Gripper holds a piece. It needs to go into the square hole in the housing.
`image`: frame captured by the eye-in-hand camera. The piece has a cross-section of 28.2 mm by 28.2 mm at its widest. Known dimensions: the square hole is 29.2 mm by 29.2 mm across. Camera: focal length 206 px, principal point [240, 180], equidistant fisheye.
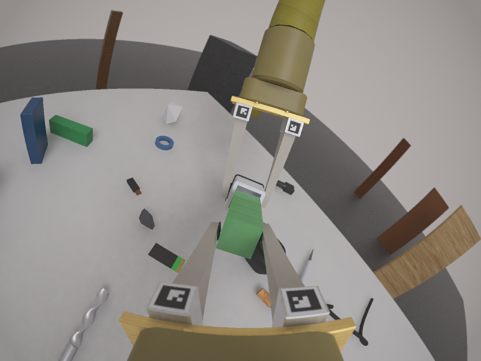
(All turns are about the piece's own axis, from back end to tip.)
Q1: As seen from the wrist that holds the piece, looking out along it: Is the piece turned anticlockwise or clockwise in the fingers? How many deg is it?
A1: clockwise, 17°

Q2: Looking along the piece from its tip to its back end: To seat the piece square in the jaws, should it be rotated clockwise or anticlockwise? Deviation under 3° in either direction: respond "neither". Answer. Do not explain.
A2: clockwise

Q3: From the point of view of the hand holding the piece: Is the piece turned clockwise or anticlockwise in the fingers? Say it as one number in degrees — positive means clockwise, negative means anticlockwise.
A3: 17

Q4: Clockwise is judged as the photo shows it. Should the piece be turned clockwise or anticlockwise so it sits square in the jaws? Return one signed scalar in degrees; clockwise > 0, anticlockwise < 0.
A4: -17
